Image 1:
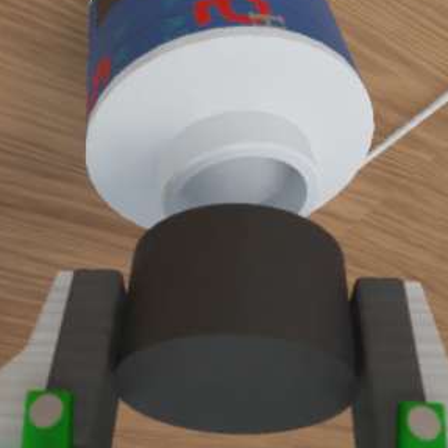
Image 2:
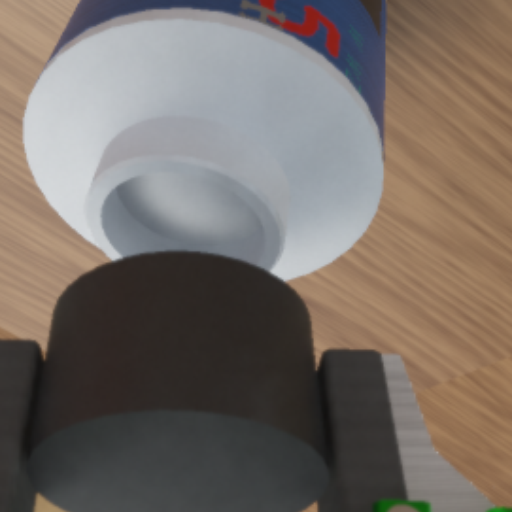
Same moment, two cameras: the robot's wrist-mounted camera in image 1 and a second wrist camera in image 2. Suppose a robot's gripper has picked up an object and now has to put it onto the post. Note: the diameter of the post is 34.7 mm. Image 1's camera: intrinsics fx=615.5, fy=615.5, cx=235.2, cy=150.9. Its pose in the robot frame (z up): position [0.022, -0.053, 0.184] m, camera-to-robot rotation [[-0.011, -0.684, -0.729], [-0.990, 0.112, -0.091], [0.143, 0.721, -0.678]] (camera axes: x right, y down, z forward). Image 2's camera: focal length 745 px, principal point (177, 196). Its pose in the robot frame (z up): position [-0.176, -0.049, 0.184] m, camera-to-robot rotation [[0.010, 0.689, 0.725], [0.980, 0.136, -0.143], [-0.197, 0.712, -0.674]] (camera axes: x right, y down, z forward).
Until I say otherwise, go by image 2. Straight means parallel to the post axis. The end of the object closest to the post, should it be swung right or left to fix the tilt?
It should be swung right.

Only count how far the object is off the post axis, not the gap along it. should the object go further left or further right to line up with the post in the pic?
further left

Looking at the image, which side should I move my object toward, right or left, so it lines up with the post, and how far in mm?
Left, 3.7 mm

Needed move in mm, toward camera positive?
2.0 mm
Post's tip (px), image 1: (242, 202)
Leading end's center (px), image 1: (238, 267)
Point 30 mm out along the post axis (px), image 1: (267, 331)
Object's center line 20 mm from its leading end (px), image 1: (235, 369)
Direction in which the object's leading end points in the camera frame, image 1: [0.03, -0.73, 0.69]
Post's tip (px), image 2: (181, 232)
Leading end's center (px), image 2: (181, 330)
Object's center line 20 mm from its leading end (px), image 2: (177, 455)
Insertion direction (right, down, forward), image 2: [0.20, -0.71, 0.67]
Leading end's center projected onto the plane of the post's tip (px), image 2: (201, 245)
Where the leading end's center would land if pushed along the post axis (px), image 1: (226, 196)

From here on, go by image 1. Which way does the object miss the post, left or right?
left

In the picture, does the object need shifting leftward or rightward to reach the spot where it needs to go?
It needs shifting rightward.
